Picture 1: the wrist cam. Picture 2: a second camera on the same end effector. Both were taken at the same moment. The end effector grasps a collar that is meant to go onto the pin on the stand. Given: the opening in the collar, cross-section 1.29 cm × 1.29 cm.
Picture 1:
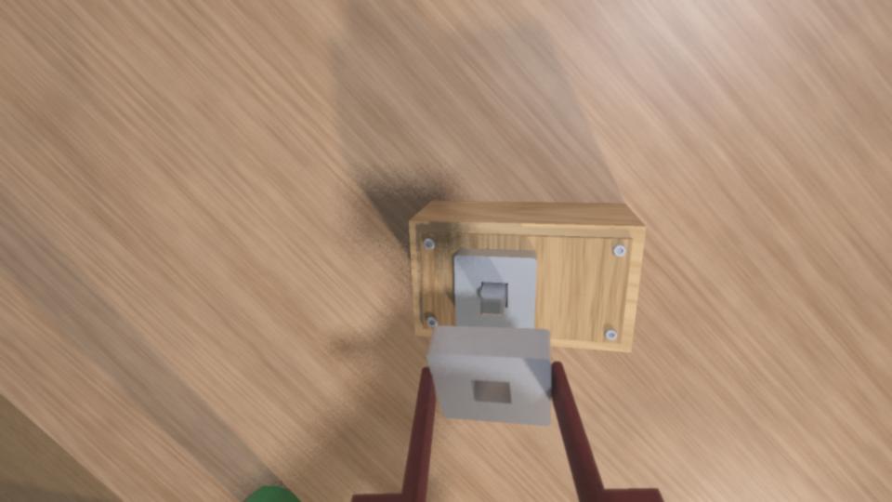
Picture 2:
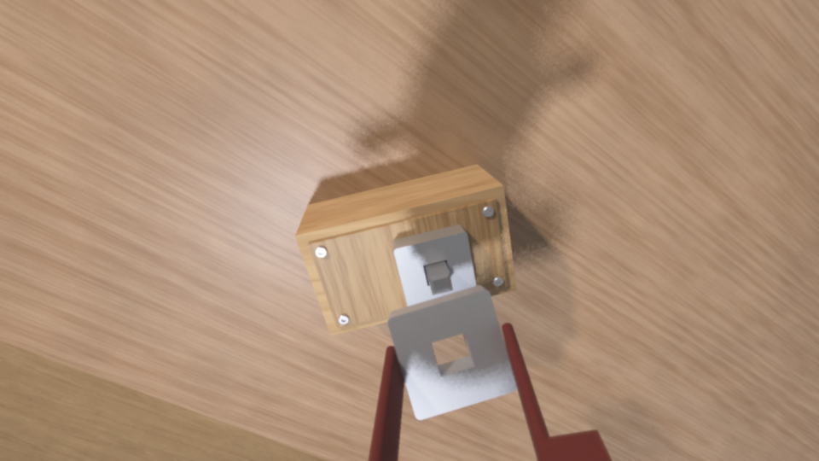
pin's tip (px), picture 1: (491, 306)
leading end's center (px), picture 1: (494, 362)
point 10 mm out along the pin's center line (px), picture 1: (489, 316)
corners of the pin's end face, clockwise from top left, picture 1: (483, 298), (500, 299), (500, 314), (483, 313)
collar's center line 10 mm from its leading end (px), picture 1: (492, 386)
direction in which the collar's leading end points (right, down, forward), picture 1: [0.17, -0.64, 0.75]
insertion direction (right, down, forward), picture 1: [0.20, -0.31, 0.93]
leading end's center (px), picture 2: (448, 345)
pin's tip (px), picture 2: (441, 285)
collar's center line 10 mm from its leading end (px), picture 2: (452, 353)
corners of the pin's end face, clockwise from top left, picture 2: (432, 280), (447, 277), (450, 290), (435, 293)
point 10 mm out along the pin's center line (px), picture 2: (445, 295)
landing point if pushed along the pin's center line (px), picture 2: (430, 287)
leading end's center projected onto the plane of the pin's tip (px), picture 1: (503, 307)
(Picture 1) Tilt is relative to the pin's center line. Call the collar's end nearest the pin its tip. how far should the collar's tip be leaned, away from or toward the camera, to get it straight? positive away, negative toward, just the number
+22°
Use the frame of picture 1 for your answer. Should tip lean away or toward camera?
away
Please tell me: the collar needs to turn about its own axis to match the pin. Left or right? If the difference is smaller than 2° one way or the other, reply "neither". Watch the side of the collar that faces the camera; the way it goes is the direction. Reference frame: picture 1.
right
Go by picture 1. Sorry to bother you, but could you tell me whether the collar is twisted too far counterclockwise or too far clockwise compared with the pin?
Counterclockwise
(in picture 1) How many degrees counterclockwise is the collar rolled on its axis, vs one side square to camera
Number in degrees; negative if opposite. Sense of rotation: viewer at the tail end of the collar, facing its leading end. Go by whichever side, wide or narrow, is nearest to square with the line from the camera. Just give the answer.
+8
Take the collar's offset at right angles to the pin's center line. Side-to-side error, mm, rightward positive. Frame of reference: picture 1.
5.5 mm
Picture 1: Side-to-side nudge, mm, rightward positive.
-5.5 mm
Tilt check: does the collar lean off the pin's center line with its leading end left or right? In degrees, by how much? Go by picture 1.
left, 4°
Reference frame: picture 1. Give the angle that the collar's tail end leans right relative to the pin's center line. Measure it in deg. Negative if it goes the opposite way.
+4
